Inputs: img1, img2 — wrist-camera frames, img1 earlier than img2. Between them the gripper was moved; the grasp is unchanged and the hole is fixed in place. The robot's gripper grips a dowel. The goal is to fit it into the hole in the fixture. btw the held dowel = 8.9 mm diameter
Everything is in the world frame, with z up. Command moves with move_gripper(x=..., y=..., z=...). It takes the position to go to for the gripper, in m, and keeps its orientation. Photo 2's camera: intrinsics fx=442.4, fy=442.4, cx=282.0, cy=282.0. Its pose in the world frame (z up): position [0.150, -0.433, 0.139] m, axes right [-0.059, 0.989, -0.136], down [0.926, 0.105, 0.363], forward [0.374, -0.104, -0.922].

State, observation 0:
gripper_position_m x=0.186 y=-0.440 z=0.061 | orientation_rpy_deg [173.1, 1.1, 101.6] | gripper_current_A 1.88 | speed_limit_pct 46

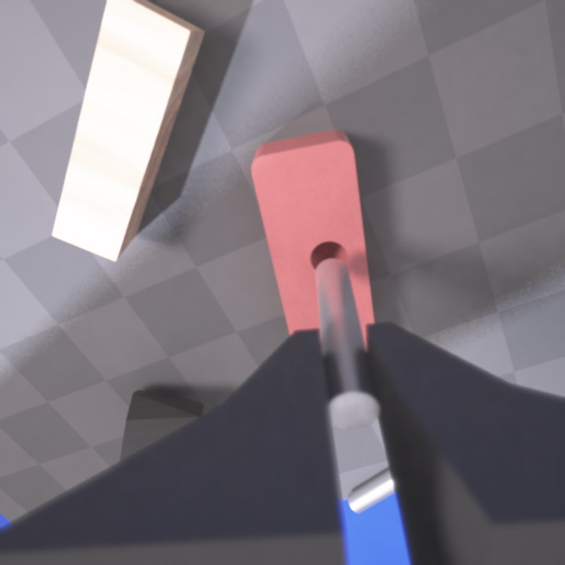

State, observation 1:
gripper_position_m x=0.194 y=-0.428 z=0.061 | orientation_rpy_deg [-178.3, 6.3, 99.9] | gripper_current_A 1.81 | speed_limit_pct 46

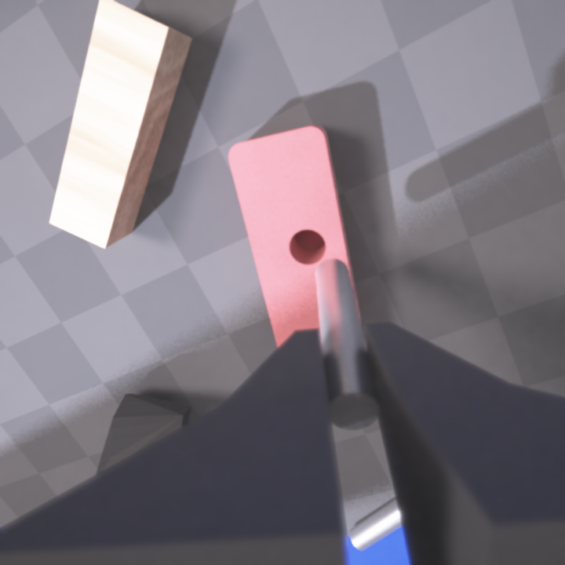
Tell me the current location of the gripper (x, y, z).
x=0.194 y=-0.428 z=0.061
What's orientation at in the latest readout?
[-178.3, 6.3, 99.9]
